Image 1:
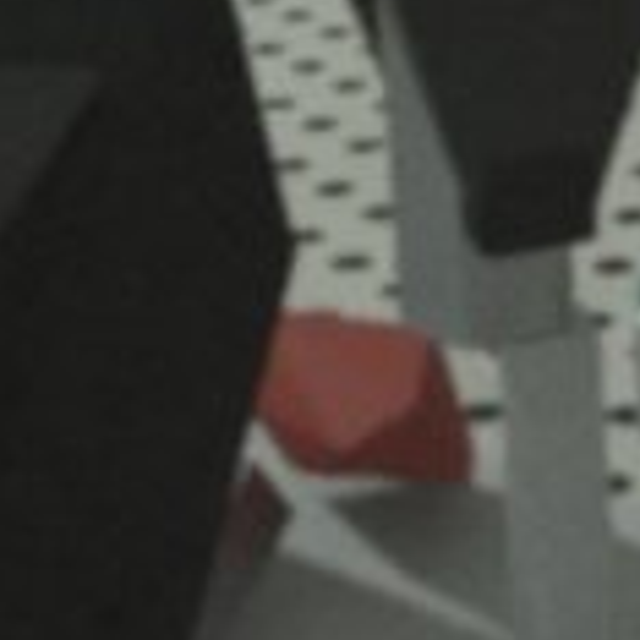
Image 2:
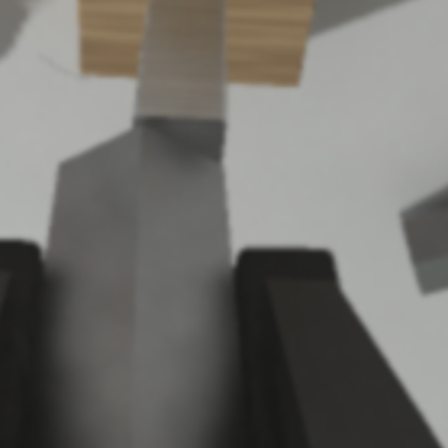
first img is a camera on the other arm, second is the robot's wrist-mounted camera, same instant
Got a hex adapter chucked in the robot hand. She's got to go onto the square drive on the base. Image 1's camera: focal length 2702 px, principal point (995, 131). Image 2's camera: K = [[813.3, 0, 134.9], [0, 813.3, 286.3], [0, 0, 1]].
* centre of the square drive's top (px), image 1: (547, 320)
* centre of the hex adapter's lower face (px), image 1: (487, 312)
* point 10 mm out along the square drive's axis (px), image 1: (542, 235)
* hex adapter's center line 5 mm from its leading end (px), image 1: (485, 271)
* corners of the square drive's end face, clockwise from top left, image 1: (492, 311), (575, 296), (603, 328), (518, 344)
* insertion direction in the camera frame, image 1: [-0.01, 0.94, 0.35]
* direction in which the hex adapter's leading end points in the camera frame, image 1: [-0.03, 0.92, 0.39]
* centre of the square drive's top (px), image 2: (177, 156)
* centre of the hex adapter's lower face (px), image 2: (140, 199)
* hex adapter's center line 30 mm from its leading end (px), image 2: (134, 433)
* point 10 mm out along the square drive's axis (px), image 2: (172, 219)
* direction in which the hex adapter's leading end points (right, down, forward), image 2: [0.02, -0.71, 0.70]
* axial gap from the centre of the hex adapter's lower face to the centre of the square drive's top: 0.6 mm
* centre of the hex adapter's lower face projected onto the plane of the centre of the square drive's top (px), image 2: (141, 196)
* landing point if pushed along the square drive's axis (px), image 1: (488, 317)
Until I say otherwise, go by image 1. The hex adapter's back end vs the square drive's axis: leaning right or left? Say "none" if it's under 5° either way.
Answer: none
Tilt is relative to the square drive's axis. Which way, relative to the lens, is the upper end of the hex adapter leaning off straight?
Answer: Toward the lens
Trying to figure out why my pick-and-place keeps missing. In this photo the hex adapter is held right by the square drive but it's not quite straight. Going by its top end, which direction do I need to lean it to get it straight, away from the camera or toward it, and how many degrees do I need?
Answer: Away from the camera, 3°
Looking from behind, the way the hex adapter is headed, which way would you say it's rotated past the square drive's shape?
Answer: Counterclockwise.
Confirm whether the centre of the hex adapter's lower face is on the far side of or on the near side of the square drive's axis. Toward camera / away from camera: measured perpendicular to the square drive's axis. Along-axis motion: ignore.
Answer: far side
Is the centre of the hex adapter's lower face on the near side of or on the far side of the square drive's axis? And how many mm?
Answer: far side, 1.9 mm
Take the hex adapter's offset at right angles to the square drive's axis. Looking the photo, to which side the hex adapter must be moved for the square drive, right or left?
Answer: Right
